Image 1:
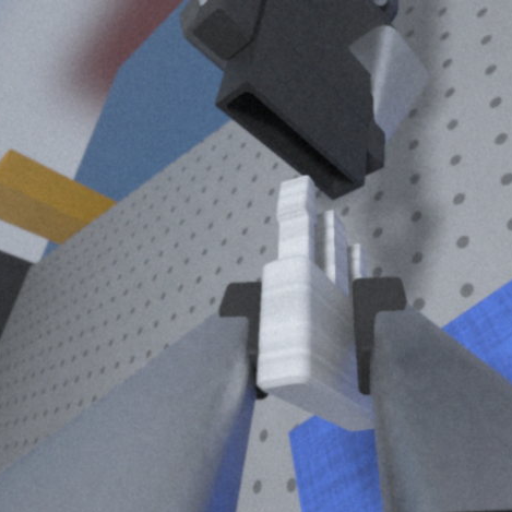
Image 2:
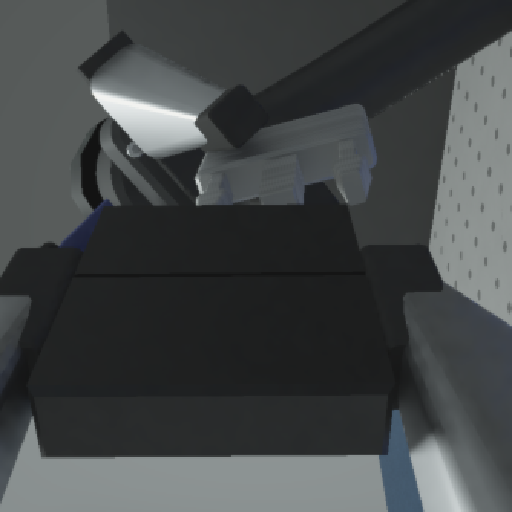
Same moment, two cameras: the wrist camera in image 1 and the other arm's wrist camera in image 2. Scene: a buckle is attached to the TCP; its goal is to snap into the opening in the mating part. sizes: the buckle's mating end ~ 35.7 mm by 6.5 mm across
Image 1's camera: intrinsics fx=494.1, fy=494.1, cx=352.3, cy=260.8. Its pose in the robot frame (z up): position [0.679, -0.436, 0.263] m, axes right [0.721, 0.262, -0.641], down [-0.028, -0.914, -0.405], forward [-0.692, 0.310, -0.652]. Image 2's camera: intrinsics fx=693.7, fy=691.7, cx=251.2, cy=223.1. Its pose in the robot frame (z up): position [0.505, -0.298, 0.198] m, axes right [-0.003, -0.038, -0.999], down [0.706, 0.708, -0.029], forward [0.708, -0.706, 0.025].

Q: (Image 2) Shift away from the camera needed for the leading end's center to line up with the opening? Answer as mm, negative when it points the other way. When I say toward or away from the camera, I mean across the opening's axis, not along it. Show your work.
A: Image 2: leading end at (280, 206), opening at (226, 233)
Image 1: leading end at (326, 220), opening at (295, 148)
Let g be the gap along the axis, d the offset away from image 2's camera, and s the offset to the right in image 2
s ≈ 9.7 mm
In image 2 it looks 5.9 mm out along the axis: 0.48 g - 0.87 d + 0.08 s = 5.9
In image 1 it looks 14.5 mm out along the axis: 0.72 g - 0.53 d + 0.44 s = 14.5
Solving: g = 16.6 mm, d = 3.3 mm
Answer: -3.3

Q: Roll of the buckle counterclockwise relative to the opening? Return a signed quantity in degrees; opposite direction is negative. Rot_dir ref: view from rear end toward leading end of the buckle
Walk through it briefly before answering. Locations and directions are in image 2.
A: Across its leading end, its midline runs from (201, 225) to (363, 186)
Matched to the opening, that would run from (197, 204) to (365, 208)
So it's rolled about 16° clockwise
Answer: -16

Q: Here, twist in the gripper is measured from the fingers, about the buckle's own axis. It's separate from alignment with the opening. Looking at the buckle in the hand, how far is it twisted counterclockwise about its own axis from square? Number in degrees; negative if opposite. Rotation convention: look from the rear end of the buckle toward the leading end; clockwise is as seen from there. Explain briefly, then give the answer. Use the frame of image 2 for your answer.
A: Across its leading end, its midline runs from (201, 225) to (363, 186)
Square in the fingers, that would run from (216, 251) to (349, 157)
So it's rolled about 23° counterclockwise
Answer: 23

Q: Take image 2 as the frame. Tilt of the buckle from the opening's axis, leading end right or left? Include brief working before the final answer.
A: Leading end at (280, 206)
30 mm back along its center line: (286, 156)
If it were straight, that would be at (275, 148)
The difference has a component of 10.5 px right
At about 4.36 px/mm, that's 10.5 / 4.36 = 2.4 mm
Its rear end leans asin(2.4 / 30) = 5° that way, so its leading end points left
Answer: left

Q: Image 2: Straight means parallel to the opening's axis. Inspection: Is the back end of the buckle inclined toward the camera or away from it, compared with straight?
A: The back end is inclined 4° away from the camera.

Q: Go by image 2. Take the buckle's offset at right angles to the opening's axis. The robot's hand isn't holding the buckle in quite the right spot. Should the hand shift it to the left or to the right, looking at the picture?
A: It should shift it to the left.

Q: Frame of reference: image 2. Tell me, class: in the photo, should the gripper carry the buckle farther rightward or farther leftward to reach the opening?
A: It should carry it farther leftward.
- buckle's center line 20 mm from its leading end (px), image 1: (328, 298)
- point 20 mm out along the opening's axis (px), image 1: (285, 216)
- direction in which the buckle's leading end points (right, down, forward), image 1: [-0.04, -0.86, 0.51]
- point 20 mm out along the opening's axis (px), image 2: (229, 184)
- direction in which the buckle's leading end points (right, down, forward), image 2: [-0.08, 0.41, -0.91]
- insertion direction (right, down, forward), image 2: [0.00, 0.46, -0.89]
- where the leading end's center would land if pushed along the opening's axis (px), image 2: (283, 249)
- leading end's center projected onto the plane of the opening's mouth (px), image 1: (332, 166)

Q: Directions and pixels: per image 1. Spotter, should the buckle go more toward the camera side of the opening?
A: Yes

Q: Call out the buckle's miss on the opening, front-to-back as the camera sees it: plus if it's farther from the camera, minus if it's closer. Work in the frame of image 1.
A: +4.3 mm
